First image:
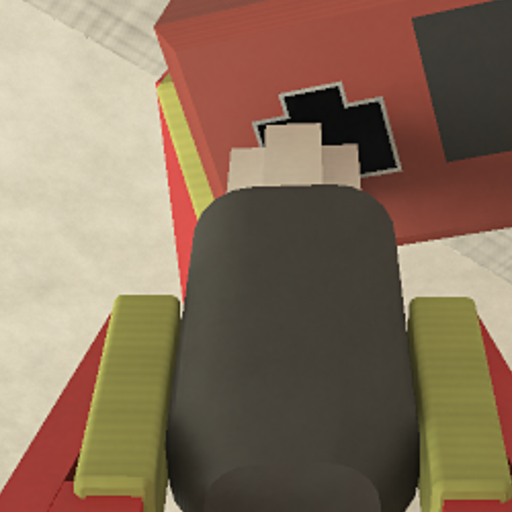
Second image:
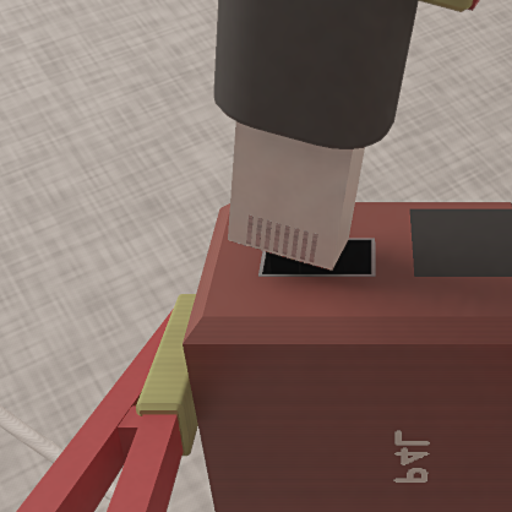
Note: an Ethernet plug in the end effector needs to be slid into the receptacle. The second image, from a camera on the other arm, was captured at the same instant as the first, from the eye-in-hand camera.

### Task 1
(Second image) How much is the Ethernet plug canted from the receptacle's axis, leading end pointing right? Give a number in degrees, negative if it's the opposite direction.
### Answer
-10
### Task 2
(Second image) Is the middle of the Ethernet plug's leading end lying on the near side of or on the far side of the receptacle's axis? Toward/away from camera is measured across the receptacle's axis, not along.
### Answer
Near side
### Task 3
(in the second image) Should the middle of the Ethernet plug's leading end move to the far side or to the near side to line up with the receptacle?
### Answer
Far side
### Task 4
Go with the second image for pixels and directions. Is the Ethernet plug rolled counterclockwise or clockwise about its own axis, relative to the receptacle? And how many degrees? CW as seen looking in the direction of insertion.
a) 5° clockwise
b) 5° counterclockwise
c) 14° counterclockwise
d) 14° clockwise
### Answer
d
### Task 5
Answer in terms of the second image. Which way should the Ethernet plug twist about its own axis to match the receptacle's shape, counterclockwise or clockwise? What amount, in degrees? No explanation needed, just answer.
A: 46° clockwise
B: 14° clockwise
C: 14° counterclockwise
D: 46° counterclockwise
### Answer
C
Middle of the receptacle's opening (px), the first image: (326, 146)
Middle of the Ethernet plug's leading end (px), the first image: (295, 178)
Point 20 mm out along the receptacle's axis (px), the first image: (290, 257)
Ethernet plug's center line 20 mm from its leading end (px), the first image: (294, 285)
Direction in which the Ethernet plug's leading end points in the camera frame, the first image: [0.02, -0.56, 0.83]
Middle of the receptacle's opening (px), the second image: (318, 256)
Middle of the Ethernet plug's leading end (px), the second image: (289, 241)
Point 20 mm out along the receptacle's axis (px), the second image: (309, 82)
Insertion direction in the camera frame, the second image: [0.00, 0.76, 0.65]
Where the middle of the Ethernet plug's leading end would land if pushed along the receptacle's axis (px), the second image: (290, 263)
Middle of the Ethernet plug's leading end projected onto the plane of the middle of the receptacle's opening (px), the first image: (300, 163)
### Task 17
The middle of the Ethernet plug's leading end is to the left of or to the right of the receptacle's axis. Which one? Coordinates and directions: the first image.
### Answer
Left
